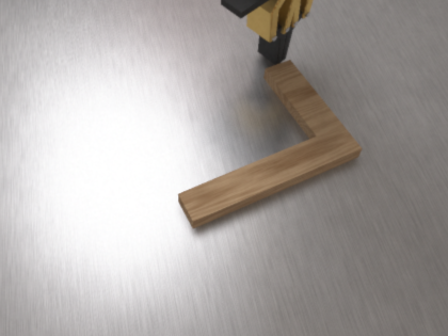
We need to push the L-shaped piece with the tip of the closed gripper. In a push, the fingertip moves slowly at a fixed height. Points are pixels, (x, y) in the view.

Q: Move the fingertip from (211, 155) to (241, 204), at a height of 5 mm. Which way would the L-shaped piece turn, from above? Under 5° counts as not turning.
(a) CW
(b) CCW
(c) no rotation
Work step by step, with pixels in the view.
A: In the view, it goes mostly down.
The center of mass is at (282, 146).
The push's line passes left of the center of mass.
Pushing down, left of the center of mass, turns it counterclockwise.
Answer: b
